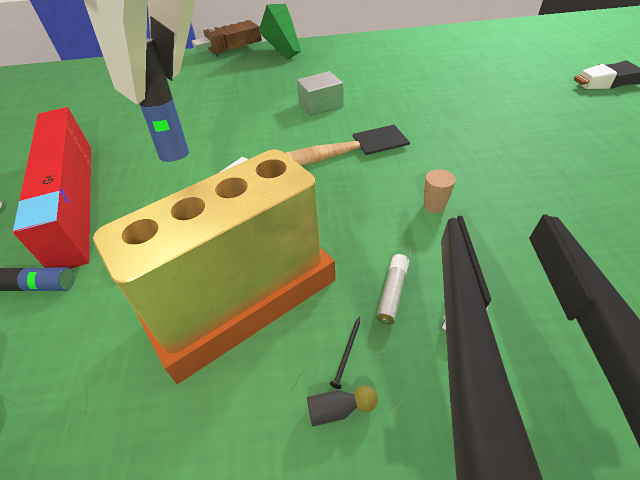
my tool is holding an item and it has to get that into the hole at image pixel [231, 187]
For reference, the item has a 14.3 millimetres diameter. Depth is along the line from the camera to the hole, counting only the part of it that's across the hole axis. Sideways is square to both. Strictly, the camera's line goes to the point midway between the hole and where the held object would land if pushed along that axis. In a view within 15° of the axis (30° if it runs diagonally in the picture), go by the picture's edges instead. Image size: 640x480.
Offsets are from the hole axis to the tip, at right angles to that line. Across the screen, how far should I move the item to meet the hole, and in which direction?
20.2 mm to the right
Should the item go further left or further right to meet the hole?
right
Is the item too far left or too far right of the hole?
left
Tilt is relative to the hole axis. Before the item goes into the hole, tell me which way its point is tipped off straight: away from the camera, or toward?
Toward
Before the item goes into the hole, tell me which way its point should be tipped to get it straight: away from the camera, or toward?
Away
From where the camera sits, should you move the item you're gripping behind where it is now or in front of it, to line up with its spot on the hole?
In front
